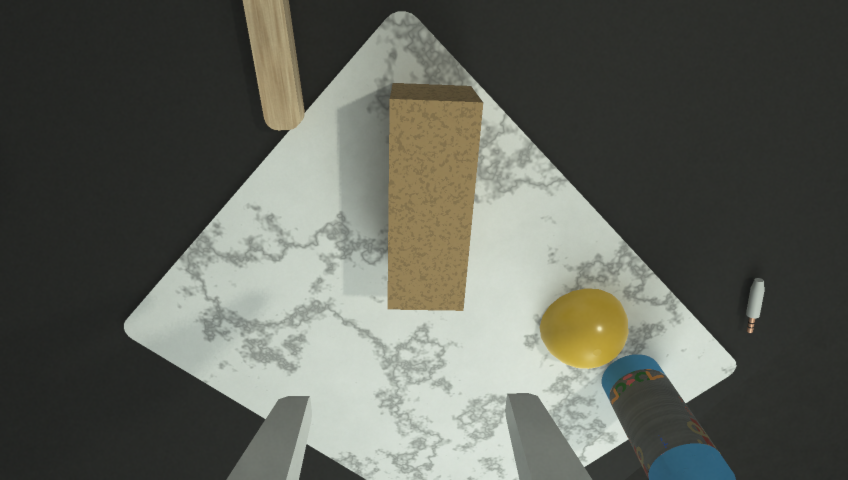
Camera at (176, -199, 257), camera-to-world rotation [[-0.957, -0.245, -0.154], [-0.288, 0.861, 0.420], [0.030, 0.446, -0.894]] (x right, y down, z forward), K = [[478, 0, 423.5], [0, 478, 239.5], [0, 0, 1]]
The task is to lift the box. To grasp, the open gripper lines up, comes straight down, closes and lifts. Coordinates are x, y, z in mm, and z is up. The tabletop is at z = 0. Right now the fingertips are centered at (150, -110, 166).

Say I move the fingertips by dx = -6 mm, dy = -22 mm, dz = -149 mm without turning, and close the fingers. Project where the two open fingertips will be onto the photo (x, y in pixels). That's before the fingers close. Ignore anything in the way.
(382, 159) and (478, 159)

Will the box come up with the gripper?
Yes

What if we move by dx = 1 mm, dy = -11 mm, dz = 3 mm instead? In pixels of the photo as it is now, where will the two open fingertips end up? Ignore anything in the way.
(312, 381) and (519, 379)

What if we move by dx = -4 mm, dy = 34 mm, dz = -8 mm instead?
(307, 467) and (472, 464)

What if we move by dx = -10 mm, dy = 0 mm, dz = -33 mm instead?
(361, 332) and (516, 331)

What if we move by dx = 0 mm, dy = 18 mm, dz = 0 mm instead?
(298, 451) and (483, 448)

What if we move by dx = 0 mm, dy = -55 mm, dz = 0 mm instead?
(361, 214) and (600, 214)

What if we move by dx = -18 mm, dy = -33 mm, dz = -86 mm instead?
(411, 188) and (537, 188)

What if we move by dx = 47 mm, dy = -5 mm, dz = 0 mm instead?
(118, 350) and (331, 348)

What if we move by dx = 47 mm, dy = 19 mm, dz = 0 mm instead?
(116, 422) and (312, 420)
